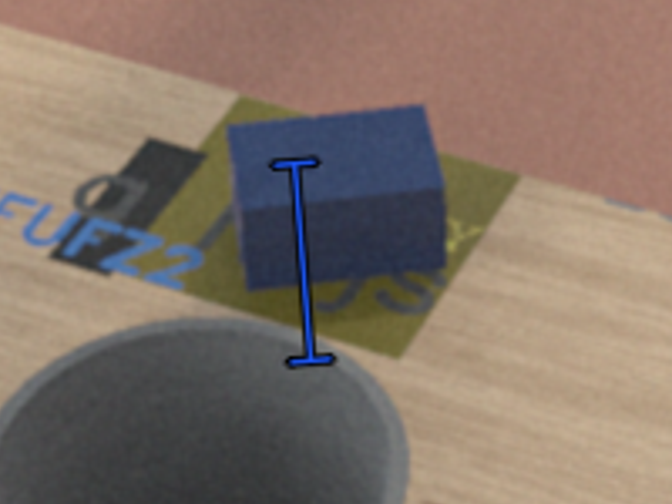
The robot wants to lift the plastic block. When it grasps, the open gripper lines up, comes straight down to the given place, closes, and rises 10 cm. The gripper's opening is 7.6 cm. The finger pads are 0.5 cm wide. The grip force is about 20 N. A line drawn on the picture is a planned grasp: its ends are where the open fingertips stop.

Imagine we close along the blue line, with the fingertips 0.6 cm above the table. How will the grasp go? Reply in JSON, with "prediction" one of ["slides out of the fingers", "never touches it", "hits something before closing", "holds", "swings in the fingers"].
{"prediction": "holds"}
